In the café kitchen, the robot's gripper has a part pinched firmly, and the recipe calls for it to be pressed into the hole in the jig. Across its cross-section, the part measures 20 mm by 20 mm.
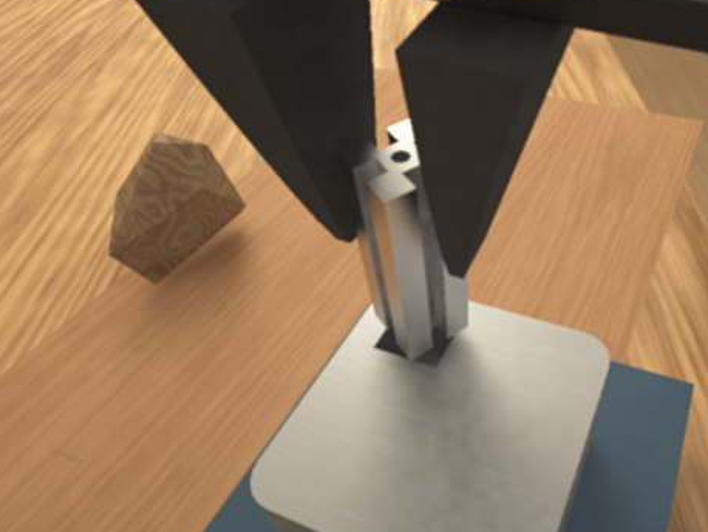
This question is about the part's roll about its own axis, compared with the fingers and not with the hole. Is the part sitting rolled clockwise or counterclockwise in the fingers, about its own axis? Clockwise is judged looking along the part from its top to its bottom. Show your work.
Across its bottom, its midline runs from (392, 336) to (449, 304)
Square in the fingers, that would run from (406, 346) to (435, 295)
So it's rolled about 32° clockwise
=> clockwise
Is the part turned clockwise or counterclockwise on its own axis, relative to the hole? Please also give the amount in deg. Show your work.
Across its bottom, its midline runs from (392, 336) to (449, 304)
Matched to the hole, that would run from (406, 346) to (435, 295)
So it's rolled about 32° clockwise
=> clockwise, 32°
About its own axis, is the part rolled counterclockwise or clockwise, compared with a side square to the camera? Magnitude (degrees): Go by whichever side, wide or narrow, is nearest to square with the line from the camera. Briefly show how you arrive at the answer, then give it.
Across its bottom, its midline runs from (392, 336) to (449, 304)
Square to the camera, that would run from (387, 324) to (454, 315)
So it's rolled about 27° counterclockwise
=> counterclockwise, 27°
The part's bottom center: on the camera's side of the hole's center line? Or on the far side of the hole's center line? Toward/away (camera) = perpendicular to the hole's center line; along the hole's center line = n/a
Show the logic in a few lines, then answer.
Bottom at (421, 320), hole at (419, 332)
Gap along the axis ≈ 3.6 mm
Pushed straight in, it lands at (422, 328)
Its miss has a component of 3.9 px away from the camera
Scale that way ≈ 2.5 px/mm
Offset = 3.9 / 2.5 = 1.6 mm
=> far side
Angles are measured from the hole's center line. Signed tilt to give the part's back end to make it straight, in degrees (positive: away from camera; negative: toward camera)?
+7°
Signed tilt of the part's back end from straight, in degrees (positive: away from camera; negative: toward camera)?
-7°
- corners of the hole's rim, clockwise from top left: (404, 300), (464, 317), (436, 367), (372, 347)
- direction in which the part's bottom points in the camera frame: [0.01, 0.58, 0.82]
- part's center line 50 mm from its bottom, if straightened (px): (399, 172)
